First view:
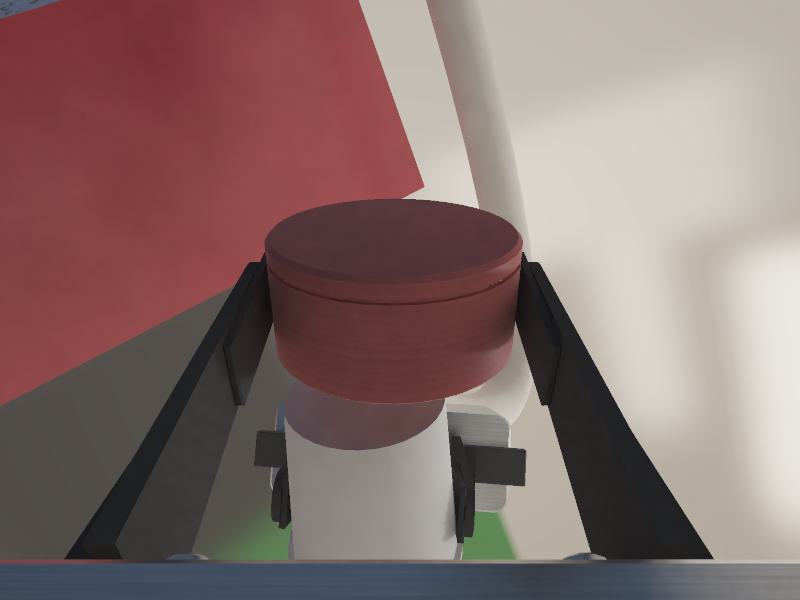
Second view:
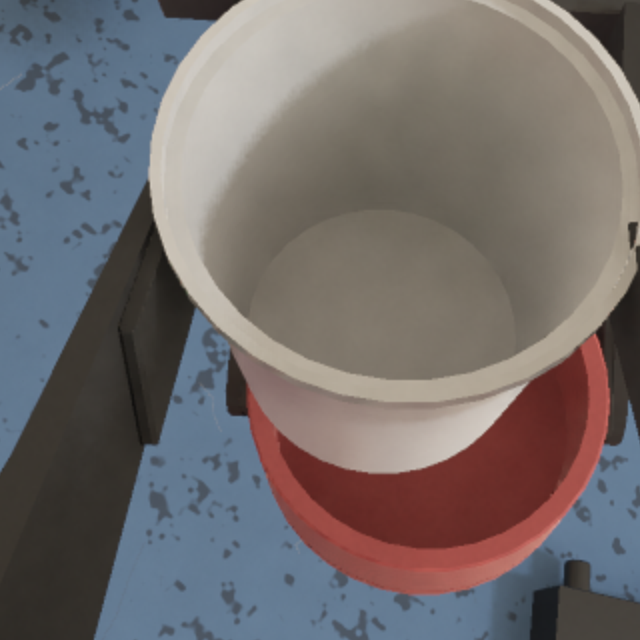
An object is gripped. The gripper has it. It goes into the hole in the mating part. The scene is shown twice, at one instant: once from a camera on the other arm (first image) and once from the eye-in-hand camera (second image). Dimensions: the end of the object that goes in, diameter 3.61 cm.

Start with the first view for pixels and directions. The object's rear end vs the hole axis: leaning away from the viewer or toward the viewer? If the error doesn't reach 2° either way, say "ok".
ok
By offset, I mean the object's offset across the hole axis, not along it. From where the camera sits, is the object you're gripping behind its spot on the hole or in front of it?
In front
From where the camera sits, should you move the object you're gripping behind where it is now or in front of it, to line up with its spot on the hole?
Behind
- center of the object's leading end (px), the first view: (364, 395)
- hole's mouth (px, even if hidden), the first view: (394, 336)
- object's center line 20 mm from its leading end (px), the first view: (370, 464)
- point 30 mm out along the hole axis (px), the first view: (395, 446)
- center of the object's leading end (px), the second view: (381, 332)
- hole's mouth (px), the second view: (428, 384)
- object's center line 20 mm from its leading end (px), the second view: (389, 271)
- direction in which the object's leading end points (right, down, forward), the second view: [-0.04, 0.40, 0.92]
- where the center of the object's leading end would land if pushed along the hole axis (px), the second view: (380, 368)
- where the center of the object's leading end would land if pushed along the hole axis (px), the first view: (362, 340)
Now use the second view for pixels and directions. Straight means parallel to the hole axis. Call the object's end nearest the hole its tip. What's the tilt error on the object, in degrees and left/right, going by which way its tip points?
2° left
